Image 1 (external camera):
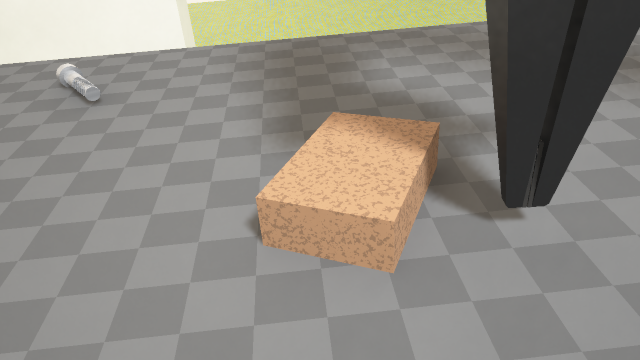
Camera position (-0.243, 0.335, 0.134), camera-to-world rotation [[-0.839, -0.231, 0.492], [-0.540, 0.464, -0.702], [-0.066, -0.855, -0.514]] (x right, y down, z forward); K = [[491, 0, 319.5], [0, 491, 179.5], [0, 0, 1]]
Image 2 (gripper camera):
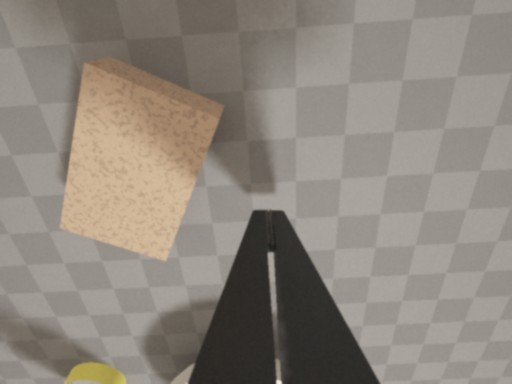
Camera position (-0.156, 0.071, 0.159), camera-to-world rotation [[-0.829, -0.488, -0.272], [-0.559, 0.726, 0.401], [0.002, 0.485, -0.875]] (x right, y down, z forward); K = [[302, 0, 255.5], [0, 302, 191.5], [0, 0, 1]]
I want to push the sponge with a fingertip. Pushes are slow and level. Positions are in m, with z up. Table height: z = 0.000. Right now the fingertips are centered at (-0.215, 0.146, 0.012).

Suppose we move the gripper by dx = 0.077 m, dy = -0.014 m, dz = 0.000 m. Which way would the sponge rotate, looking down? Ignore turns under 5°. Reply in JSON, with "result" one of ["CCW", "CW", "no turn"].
{"result": "CCW"}

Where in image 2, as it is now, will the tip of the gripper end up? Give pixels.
(155, 119)
